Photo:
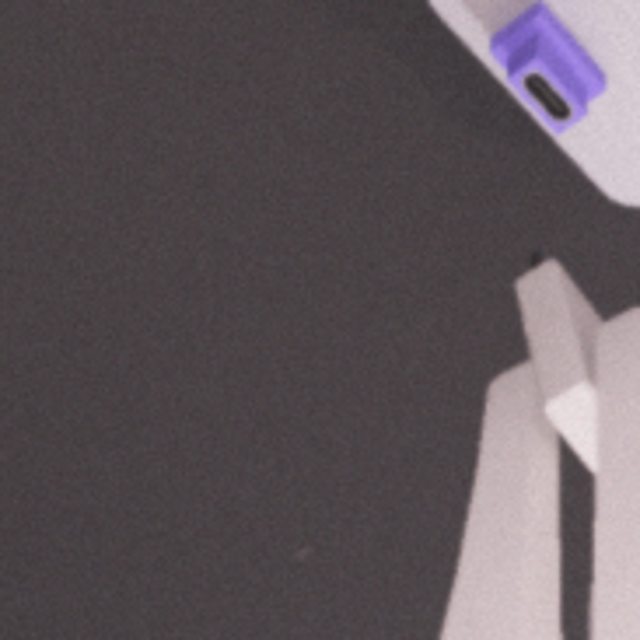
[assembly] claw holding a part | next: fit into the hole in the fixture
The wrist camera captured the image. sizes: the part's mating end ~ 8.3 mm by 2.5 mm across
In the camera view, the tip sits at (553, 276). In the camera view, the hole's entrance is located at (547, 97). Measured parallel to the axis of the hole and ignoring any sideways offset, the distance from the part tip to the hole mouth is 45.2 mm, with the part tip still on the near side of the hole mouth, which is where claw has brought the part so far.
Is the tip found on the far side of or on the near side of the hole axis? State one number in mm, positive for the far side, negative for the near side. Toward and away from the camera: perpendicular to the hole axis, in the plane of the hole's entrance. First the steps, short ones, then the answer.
Tip at (553, 276), hole at (547, 97)
Gap along the axis ≈ 45.2 mm
Pushed straight in, it lands at (557, 95)
Its miss has a component of 2.1 px to the near side
Scale that way ≈ 6.38 px/mm
Offset = 2.1 / 6.38 = 0.3 mm
Final answer: -0.3

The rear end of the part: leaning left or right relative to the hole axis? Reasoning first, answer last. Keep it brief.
Tip at (553, 276)
30 mm back along its center line: (590, 415)
If it were straight, that would be at (550, 444)
The difference has a component of 39.0 px right
At about 9.98 px/mm, that's 39.0 / 9.98 = 3.9 mm
Its rear end leans asin(3.9 / 30) = 7° that way, so its tip points left
Final answer: right

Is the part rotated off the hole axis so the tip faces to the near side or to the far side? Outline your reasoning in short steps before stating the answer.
Tip at (553, 276)
30 mm back along its center line: (590, 415)
If it were straight, that would be at (550, 444)
The difference has a component of 27.4 px to the near side
At about 7.65 px/mm, that's 27.4 / 7.65 = 3.6 mm
Its rear end leans asin(3.6 / 30) = 7° that way, so its tip points to the far side
Final answer: far side
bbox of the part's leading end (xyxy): [529, 249, 577, 303]
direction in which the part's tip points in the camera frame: [-0.13, -0.50, 0.86]
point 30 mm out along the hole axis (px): (543, 209)
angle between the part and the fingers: 10°
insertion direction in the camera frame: [0.00, -0.60, 0.80]
